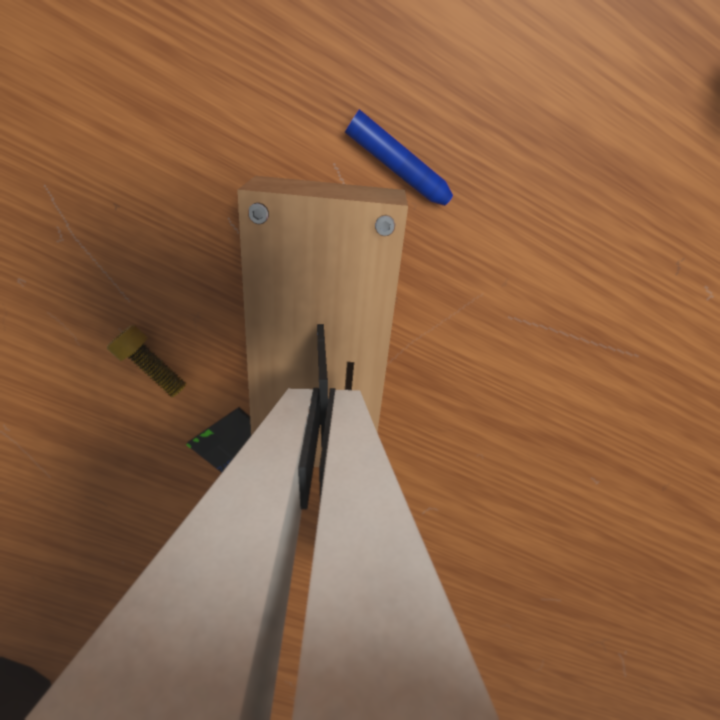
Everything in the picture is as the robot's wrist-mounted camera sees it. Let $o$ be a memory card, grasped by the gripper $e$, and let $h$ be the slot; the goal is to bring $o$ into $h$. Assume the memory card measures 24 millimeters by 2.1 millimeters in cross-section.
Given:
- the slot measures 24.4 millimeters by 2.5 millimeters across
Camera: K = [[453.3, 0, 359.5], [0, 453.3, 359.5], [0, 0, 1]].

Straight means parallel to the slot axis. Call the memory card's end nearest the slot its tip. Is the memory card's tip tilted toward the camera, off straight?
No.
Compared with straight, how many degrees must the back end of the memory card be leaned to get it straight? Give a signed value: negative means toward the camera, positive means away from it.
+3°
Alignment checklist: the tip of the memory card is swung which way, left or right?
left
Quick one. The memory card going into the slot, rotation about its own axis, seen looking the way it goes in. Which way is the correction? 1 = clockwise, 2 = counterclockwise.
1
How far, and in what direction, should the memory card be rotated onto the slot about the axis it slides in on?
4 degrees clockwise
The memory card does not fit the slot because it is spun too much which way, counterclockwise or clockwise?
counterclockwise
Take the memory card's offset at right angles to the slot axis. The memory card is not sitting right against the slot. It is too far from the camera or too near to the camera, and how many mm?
Too near to the camera, by 12.2 mm.
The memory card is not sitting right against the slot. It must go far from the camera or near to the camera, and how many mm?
Far from the camera, by 12.2 mm.
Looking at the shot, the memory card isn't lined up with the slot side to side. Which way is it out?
Left
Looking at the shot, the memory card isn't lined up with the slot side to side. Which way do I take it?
Right
